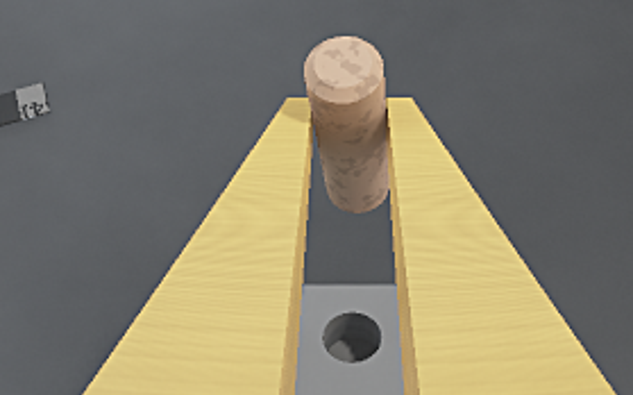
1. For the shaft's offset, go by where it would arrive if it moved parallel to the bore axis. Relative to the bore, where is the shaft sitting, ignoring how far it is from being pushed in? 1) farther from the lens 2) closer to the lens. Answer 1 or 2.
1
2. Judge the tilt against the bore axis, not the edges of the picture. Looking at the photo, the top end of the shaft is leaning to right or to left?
left
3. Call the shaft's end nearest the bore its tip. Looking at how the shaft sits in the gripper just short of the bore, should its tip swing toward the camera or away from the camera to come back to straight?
Its tip should swing 13° toward the camera.
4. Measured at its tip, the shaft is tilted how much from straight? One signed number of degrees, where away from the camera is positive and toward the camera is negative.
+13°
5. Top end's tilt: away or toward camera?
toward
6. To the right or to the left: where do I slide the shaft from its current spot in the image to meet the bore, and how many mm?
To the left, 2.0 mm
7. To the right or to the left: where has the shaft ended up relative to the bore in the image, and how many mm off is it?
To the right, 2.0 mm
